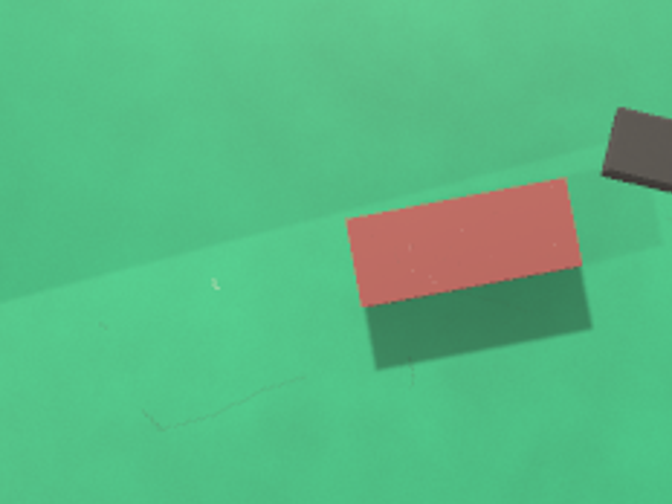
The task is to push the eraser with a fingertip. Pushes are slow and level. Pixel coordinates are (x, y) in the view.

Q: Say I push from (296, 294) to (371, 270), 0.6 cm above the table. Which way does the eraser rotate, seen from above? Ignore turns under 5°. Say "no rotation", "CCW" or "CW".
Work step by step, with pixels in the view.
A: In the view, it goes mostly right.
The center of mass is at (464, 243).
The push's line passes through the center of mass.
Pushing right, through the center of mass, slides it with almost no turn.
Answer: no rotation
